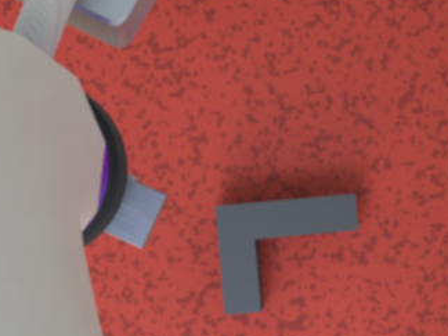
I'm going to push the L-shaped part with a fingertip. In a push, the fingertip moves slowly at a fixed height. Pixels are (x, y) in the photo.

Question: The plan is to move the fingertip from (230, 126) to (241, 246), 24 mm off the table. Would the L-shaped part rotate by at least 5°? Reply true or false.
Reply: true
